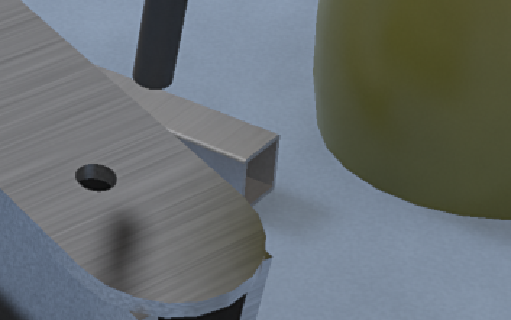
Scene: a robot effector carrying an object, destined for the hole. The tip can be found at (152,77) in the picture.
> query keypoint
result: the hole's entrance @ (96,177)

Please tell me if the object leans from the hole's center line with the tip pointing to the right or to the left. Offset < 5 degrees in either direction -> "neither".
neither
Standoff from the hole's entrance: 12 mm

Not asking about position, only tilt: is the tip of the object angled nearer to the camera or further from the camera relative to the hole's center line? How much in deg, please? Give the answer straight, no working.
0 degrees

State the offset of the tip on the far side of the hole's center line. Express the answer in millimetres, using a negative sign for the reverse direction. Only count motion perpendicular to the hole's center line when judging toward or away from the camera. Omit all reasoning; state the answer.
6
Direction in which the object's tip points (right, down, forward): [-0.11, 0.66, 0.75]
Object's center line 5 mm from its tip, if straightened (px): (158,41)

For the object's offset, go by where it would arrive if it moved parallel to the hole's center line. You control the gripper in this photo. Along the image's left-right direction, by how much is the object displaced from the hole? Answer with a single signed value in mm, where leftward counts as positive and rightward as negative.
-5 mm

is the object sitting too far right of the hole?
yes
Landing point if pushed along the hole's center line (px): (138,154)
